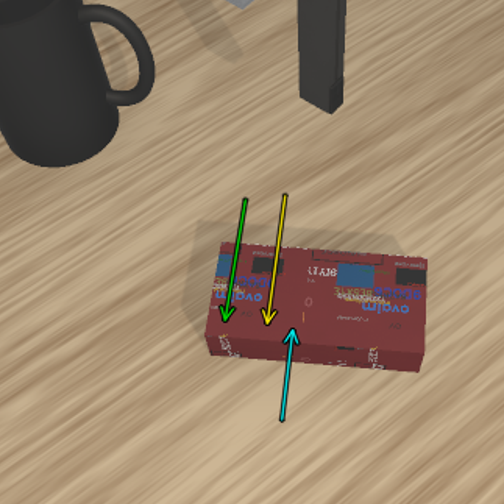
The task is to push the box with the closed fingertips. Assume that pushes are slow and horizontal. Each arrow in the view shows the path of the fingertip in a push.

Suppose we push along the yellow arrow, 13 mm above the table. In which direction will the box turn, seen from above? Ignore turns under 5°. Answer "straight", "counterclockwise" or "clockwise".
counterclockwise
